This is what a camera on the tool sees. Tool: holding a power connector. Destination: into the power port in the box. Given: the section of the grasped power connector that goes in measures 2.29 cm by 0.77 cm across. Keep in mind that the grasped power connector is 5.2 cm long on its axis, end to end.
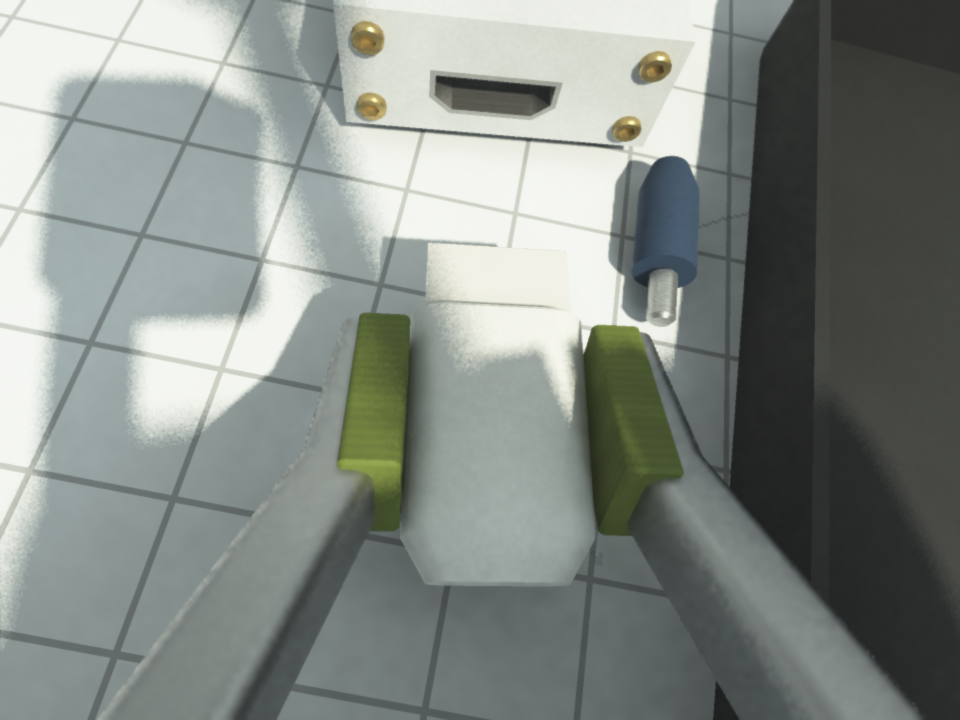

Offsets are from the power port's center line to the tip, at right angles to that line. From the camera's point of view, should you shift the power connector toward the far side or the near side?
The far side
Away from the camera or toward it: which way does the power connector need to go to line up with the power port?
away
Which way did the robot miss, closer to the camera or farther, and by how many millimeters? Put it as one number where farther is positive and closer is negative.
-3 mm
